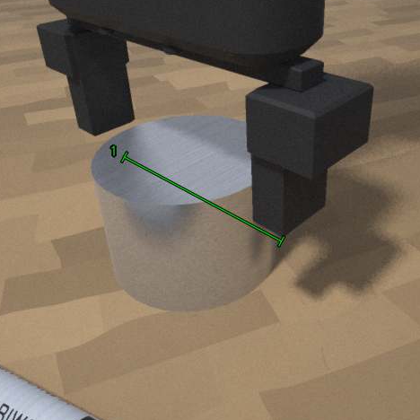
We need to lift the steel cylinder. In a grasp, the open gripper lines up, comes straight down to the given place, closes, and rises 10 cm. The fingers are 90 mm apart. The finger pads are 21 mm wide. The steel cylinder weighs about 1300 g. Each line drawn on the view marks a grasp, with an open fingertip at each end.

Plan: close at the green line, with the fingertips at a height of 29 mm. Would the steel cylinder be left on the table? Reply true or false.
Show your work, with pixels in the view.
Open fingertips: [124, 157] and [281, 241]
Way in: clear.
The fingers overlap it by 18 mm from their tips.
Width at the pads: 67 mm
Once gripped, the pads press on it head-on.
Weight: about 1300 g
Center of mass: [191, 204], 1 mm horizontally from the middle of where it's gripped
The pads can hold that.
Answer: false
